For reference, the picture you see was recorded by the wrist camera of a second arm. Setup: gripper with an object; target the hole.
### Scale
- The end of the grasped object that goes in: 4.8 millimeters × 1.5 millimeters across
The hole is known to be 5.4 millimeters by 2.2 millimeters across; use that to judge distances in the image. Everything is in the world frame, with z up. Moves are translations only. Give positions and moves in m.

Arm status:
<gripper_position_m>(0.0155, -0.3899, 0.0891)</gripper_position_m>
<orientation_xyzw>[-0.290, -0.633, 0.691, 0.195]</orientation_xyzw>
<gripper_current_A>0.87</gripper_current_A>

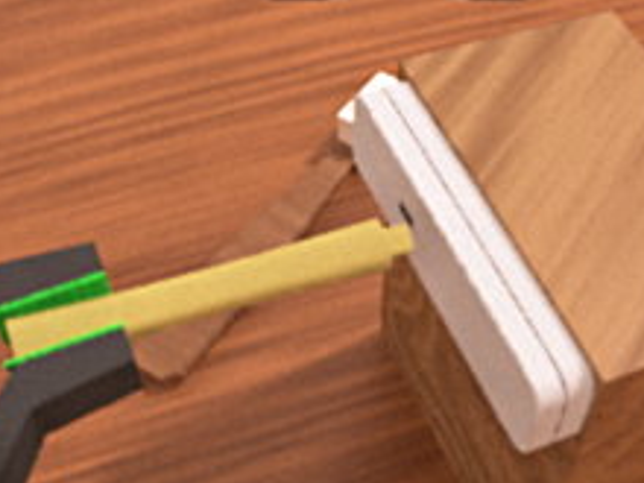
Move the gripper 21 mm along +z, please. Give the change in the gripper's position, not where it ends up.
(0.0000, 0.0000, 0.0210)
